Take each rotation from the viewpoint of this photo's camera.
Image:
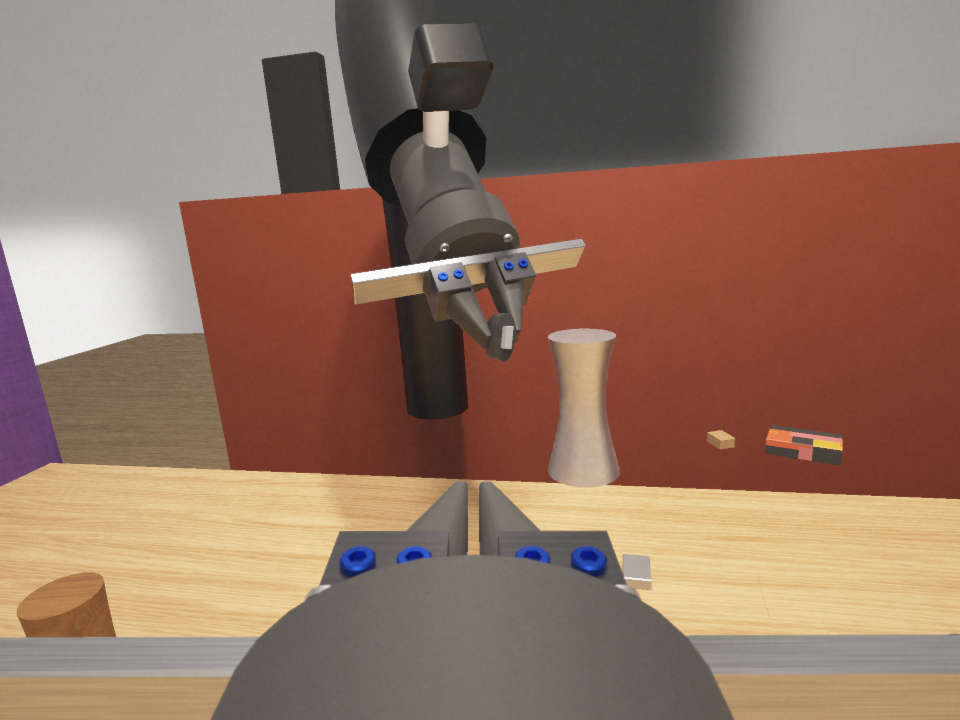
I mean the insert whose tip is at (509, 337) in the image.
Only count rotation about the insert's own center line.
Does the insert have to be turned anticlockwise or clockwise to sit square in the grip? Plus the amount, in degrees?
16° anticlockwise
